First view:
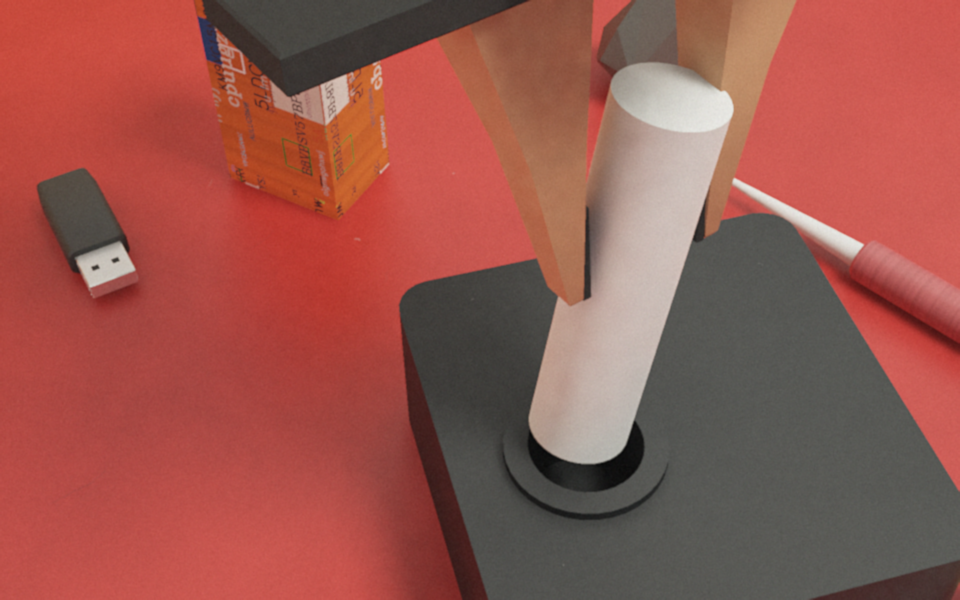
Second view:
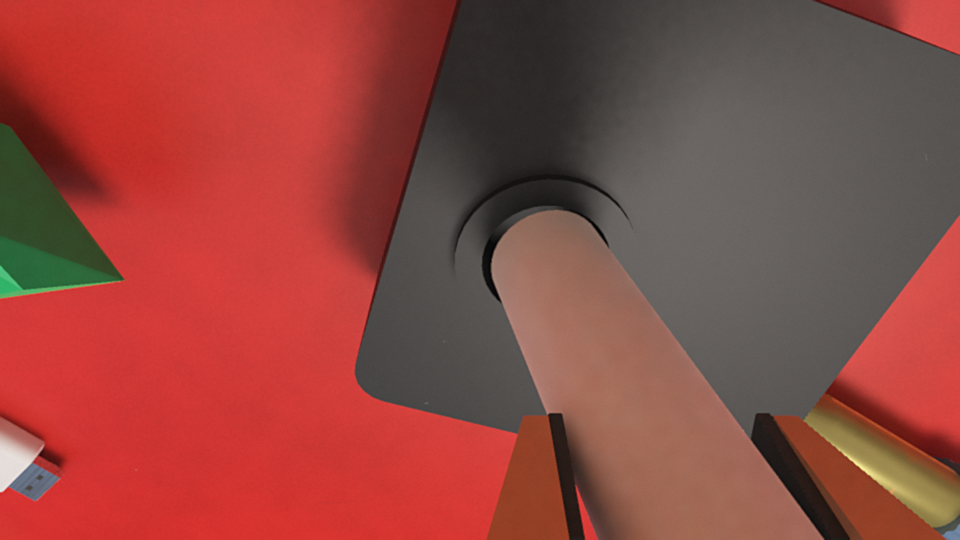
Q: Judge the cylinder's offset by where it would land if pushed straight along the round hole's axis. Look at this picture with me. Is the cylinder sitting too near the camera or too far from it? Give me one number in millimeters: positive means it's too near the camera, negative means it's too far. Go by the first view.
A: -1.7 mm

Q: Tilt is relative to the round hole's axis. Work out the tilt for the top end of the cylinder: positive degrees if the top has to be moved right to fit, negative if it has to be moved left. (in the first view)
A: -8°

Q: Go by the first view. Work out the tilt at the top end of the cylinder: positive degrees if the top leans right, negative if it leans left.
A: +8°

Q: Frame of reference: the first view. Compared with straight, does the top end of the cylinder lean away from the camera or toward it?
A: away

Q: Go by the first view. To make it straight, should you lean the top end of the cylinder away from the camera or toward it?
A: toward

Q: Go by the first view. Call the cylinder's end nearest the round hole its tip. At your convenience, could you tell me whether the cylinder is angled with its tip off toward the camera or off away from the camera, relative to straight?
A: Toward

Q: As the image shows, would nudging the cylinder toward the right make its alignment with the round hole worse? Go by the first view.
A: No

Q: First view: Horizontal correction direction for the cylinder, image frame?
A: right

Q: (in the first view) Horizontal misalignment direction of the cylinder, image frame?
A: left
